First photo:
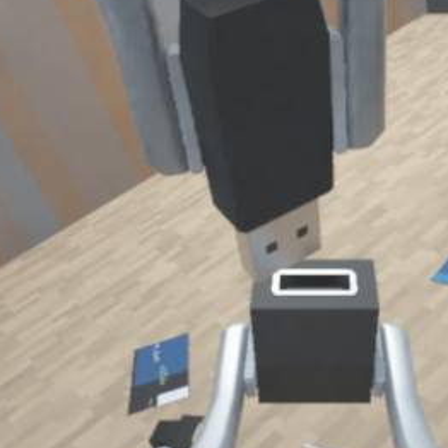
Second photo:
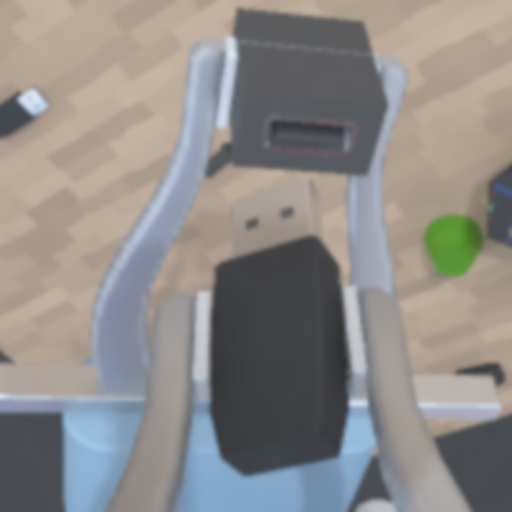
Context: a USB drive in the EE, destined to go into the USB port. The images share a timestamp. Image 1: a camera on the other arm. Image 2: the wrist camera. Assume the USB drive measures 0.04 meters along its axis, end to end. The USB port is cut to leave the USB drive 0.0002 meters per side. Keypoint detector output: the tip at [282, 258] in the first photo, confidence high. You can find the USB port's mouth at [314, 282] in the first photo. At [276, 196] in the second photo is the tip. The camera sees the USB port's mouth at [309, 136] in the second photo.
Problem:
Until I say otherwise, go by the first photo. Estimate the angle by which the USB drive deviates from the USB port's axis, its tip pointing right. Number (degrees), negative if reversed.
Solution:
3

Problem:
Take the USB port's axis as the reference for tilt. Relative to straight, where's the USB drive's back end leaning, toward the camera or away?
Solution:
It's leaning toward the camera.

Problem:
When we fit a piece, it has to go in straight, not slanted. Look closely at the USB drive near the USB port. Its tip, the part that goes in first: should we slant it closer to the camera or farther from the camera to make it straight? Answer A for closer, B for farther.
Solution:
A

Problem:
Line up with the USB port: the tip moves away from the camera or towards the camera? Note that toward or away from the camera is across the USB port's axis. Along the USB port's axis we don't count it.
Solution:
away

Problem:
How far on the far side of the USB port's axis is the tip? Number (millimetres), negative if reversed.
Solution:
-4.6

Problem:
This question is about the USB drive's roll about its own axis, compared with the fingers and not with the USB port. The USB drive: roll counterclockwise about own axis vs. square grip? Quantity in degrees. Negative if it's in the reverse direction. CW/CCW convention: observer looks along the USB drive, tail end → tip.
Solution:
24

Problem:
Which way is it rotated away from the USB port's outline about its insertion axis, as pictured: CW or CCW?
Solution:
CCW

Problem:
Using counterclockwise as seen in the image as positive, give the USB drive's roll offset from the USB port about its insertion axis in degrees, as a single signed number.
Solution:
35

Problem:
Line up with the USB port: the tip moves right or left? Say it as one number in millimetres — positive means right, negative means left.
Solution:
5.1

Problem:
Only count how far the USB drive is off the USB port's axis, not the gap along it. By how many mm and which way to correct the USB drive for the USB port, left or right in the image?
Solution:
5.1 mm right

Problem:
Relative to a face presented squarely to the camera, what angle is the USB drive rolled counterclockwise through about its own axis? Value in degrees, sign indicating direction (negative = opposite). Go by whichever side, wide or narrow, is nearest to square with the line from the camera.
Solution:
28

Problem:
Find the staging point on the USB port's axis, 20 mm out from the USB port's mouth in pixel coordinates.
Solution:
[314, 176]

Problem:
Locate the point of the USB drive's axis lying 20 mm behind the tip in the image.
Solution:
[268, 149]

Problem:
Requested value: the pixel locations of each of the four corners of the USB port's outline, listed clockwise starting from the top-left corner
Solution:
[278, 273], [350, 273], [351, 291], [277, 291]

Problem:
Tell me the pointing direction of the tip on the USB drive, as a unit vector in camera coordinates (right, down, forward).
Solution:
[0.05, 0.65, 0.76]

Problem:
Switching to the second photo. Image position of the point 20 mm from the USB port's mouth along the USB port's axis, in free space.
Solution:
[326, 228]

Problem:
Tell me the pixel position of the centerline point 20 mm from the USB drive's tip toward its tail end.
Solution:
[278, 313]

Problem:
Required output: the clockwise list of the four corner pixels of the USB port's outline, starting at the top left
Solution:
[270, 119], [353, 126], [346, 152], [265, 146]

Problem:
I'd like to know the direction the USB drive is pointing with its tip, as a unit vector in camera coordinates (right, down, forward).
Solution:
[-0.03, -0.80, 0.61]

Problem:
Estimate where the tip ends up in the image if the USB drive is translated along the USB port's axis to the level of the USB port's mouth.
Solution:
[271, 159]

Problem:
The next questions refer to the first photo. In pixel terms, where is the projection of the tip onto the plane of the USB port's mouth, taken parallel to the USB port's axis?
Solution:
[284, 300]
